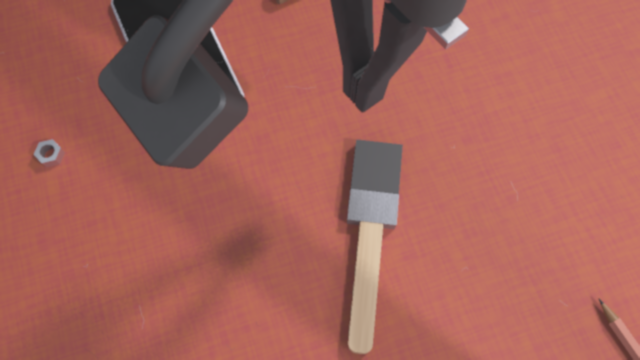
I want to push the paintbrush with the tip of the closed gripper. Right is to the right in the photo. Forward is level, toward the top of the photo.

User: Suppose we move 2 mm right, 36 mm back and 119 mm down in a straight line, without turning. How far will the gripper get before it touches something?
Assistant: About 108 mm
